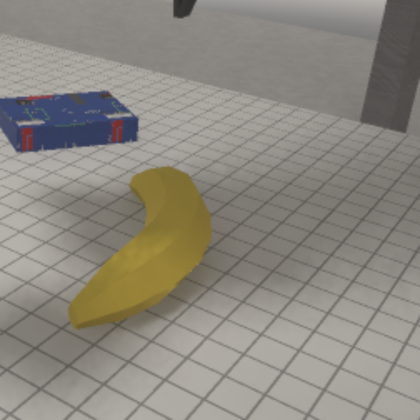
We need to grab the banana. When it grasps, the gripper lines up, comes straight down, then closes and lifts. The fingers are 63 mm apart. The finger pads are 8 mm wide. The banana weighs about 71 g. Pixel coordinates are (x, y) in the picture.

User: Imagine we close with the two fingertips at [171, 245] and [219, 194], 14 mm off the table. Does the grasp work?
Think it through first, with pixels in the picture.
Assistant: Way in: a finger hits the banana at [166, 216].
Answer: No
